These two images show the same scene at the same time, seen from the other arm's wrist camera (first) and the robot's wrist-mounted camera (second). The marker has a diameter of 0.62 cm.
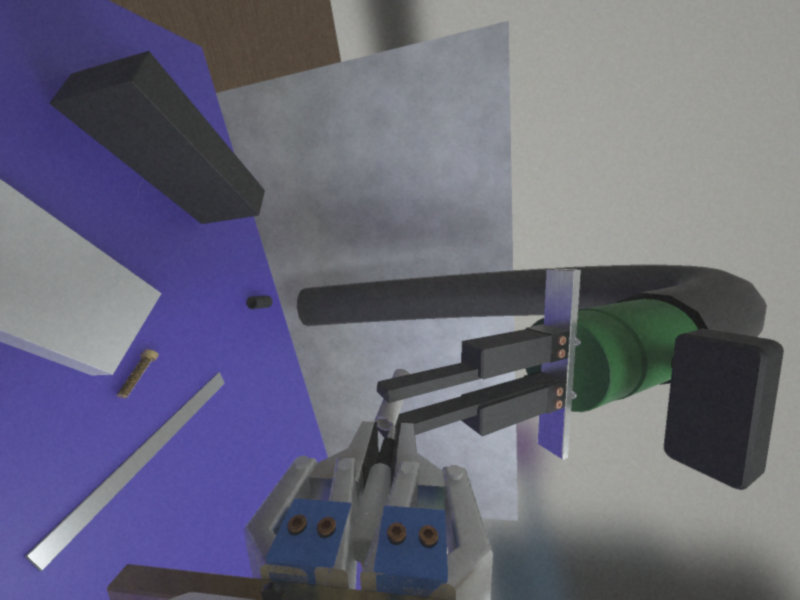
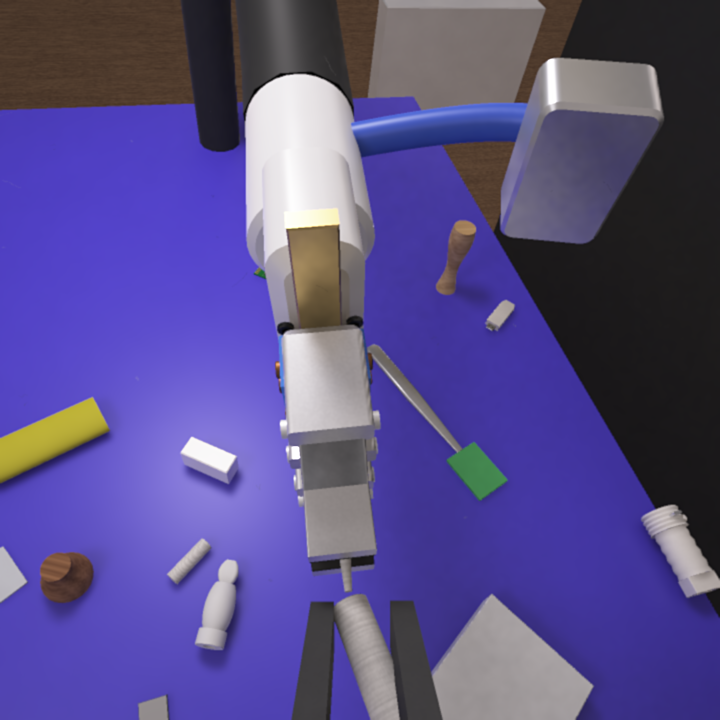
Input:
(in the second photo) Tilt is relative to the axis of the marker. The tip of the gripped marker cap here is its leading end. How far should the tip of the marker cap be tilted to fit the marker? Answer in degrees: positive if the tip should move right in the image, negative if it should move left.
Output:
+16°
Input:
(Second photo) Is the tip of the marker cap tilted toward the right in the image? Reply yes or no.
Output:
no
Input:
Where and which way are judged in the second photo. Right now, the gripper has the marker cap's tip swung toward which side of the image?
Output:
Left
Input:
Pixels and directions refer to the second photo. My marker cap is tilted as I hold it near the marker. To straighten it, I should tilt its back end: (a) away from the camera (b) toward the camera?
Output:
a
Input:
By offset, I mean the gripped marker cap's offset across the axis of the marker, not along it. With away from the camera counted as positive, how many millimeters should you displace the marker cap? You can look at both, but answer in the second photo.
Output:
-4.3 mm
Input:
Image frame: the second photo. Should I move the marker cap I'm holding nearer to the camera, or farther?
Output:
I should move it nearer.
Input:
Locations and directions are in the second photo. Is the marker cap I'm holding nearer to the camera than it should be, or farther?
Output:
It's farther than it should be.
